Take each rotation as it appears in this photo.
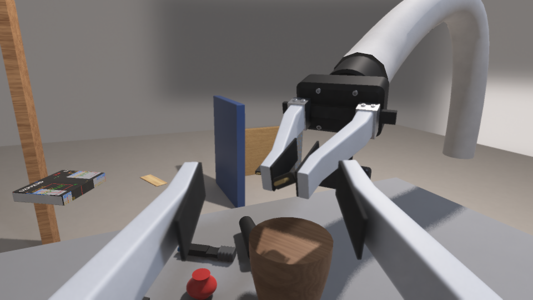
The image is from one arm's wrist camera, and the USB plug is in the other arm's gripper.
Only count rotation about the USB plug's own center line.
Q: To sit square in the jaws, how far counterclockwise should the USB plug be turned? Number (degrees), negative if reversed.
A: -30.5
